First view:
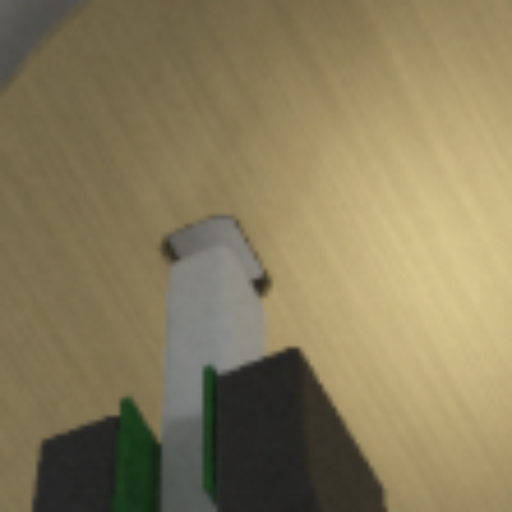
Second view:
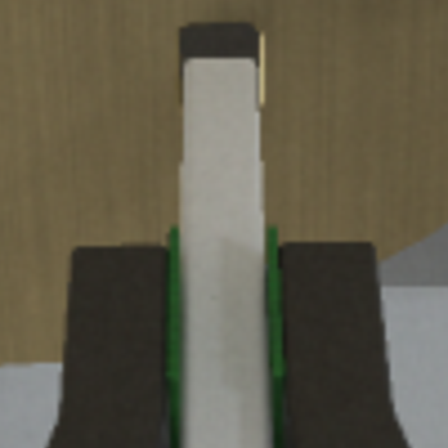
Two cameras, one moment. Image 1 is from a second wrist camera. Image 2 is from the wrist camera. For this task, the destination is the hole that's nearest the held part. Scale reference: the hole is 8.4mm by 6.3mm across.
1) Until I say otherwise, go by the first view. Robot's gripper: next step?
It's lined up and straight, so push it straight in.
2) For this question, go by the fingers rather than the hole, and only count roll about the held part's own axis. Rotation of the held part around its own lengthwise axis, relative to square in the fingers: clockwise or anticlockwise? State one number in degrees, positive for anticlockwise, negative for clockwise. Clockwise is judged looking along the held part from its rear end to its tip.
0
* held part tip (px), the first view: (216, 287)
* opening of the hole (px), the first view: (216, 266)
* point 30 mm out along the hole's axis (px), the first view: (216, 462)
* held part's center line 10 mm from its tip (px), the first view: (216, 349)
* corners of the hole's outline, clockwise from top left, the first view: (159, 241), (228, 213), (272, 289), (203, 317)
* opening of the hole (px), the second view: (220, 71)
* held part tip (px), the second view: (220, 97)
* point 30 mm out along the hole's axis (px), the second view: (224, 308)
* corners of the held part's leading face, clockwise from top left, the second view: (183, 55), (256, 54), (257, 138), (185, 139)
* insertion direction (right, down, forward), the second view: [-0.01, -0.64, 0.76]
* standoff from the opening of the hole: 3.8 mm
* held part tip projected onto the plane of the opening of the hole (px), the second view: (220, 71)
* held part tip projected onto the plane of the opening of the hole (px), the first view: (216, 266)
